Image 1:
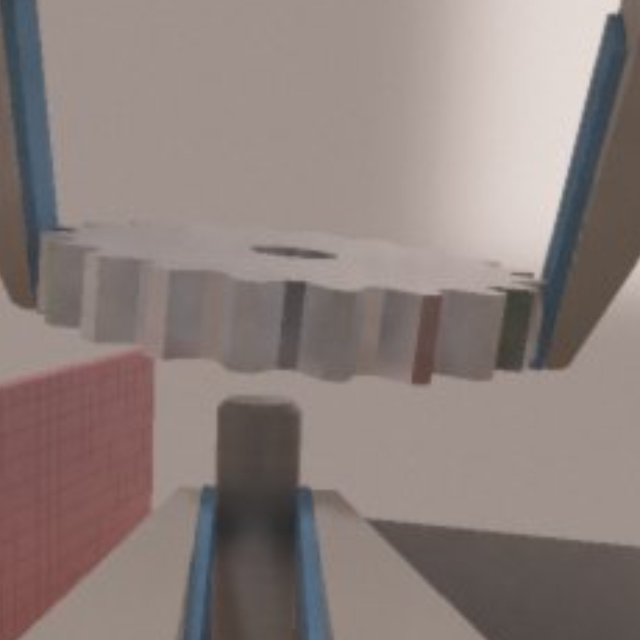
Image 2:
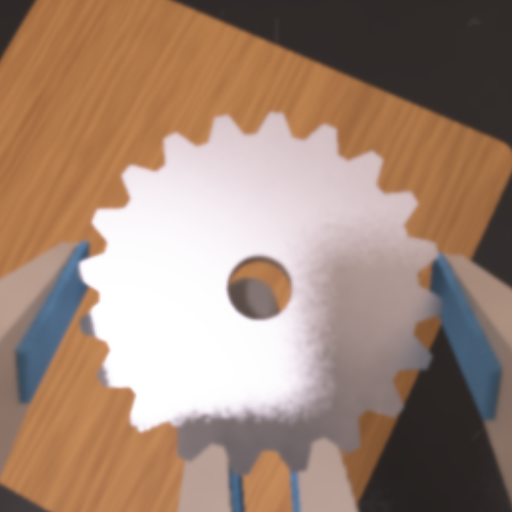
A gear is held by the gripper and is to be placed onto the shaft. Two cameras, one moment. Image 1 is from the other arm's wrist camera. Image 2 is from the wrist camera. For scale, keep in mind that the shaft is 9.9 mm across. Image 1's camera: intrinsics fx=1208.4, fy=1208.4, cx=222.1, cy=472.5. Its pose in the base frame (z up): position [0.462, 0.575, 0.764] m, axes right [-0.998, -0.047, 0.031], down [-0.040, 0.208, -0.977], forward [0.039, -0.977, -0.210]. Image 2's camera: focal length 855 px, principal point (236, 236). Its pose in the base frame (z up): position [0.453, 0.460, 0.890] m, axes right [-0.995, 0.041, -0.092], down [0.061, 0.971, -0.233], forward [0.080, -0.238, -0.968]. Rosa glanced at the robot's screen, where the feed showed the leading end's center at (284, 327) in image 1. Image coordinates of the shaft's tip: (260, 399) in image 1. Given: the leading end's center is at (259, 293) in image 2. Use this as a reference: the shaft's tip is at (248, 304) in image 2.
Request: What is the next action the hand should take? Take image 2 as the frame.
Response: Swing the gear's tail end 4° to the left and 4° toward the top of the picture, pivoting on its leading end. Shift the gear 2.5 mm to the left. Then slide it straight on.
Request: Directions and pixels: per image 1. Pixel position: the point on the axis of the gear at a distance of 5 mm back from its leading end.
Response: (289, 283)
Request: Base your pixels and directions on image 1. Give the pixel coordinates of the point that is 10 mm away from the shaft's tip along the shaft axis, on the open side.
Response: (262, 312)
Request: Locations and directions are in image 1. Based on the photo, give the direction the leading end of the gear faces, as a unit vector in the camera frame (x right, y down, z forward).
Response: [-0.09, 0.95, 0.29]
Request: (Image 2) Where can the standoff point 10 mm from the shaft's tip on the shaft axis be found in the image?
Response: (242, 294)
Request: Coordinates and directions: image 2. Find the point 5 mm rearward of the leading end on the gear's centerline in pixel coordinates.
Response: (259, 290)
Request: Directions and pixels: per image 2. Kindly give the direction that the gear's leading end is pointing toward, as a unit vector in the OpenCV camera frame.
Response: [0.02, 0.16, 0.99]
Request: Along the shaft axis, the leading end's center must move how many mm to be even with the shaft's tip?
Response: 8.4 mm
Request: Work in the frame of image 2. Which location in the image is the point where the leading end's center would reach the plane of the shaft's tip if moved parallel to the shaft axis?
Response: (262, 301)
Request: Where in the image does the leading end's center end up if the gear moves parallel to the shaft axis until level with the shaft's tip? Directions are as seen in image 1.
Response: (282, 399)
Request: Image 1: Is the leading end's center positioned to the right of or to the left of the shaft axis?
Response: Right
